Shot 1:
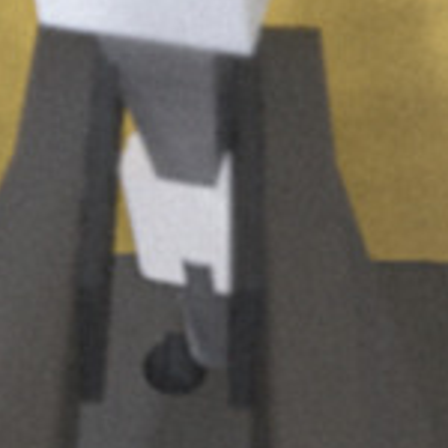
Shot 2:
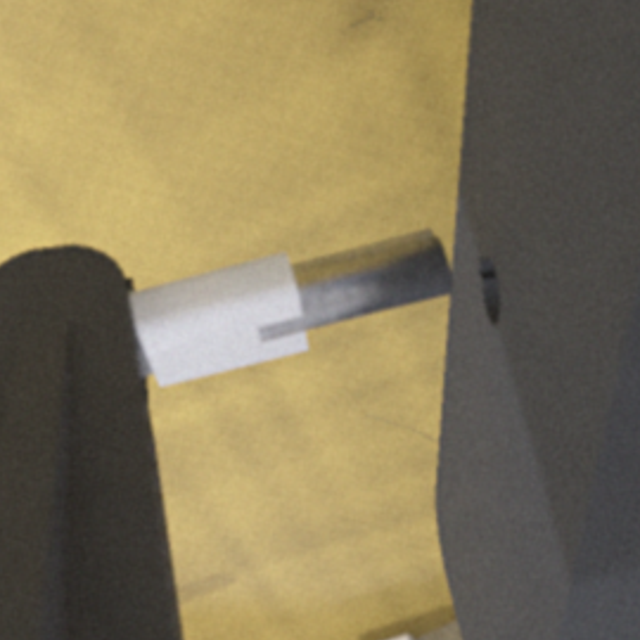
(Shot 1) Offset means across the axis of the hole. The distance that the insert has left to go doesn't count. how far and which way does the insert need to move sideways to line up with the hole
3.0 mm left
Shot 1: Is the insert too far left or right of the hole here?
right
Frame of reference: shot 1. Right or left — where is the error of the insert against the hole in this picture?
Right
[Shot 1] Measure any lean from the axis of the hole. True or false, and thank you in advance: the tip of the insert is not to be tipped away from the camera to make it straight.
True
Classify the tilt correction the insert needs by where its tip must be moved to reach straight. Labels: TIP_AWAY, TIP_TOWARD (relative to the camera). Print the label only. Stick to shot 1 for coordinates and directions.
TIP_TOWARD
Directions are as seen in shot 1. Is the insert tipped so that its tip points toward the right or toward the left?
Its tip points toward the right.
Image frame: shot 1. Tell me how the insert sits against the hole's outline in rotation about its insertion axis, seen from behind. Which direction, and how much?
Clockwise, 16 degrees
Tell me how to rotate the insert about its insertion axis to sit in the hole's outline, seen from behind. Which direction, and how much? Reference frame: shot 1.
Counterclockwise, 16 degrees
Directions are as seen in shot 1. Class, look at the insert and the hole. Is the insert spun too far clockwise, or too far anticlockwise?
clockwise
